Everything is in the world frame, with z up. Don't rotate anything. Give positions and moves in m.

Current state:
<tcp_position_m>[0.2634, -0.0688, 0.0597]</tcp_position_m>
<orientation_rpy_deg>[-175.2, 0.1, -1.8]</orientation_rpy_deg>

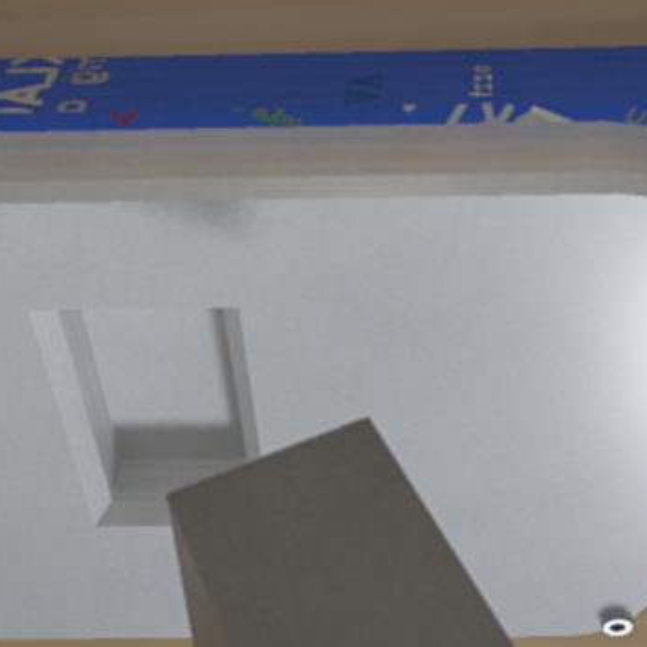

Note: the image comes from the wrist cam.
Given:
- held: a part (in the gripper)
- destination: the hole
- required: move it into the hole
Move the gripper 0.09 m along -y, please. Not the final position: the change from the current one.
[0.0000, -0.0900, 0.0000]
